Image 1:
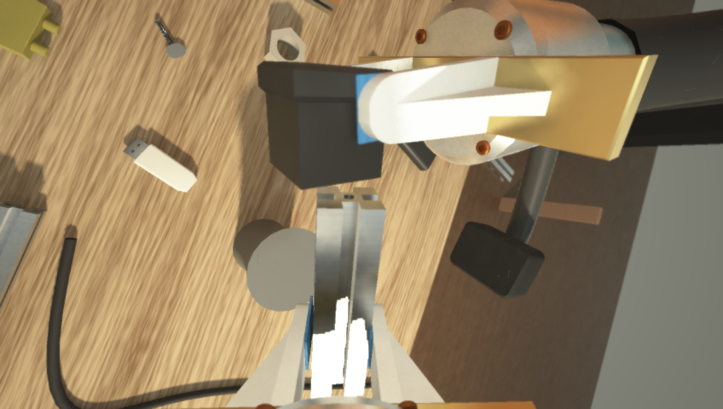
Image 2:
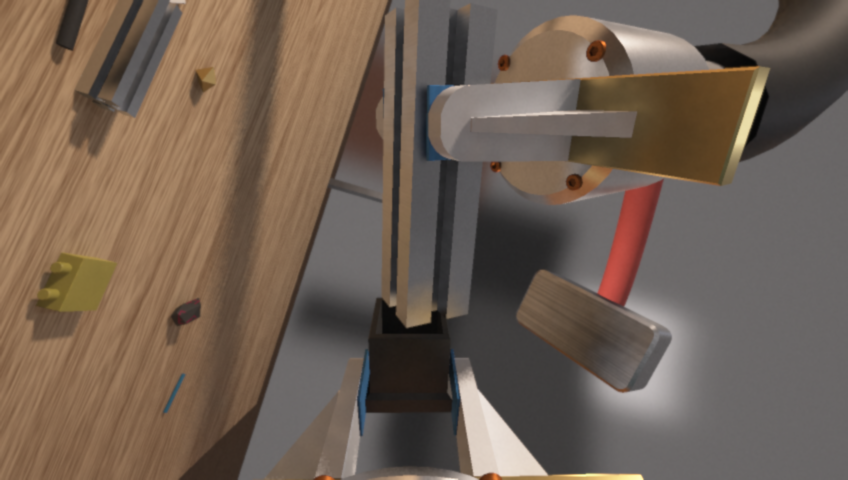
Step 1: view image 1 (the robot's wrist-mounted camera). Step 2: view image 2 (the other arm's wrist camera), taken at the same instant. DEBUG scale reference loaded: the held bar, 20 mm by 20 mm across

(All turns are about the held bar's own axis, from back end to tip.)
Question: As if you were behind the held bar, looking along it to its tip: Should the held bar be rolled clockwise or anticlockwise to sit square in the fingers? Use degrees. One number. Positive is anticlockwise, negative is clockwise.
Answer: 5
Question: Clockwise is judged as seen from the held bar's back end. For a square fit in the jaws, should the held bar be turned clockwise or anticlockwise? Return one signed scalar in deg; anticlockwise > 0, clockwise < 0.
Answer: 5
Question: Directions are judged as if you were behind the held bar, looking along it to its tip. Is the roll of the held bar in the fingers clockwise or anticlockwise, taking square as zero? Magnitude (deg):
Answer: clockwise, 5°
